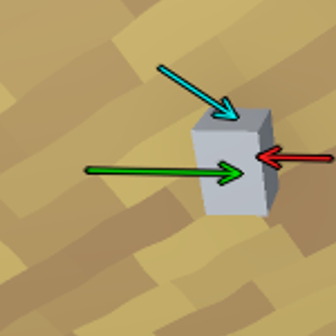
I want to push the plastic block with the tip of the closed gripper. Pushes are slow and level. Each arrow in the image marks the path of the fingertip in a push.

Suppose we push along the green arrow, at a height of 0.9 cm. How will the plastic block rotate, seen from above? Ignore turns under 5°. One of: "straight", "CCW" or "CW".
CCW
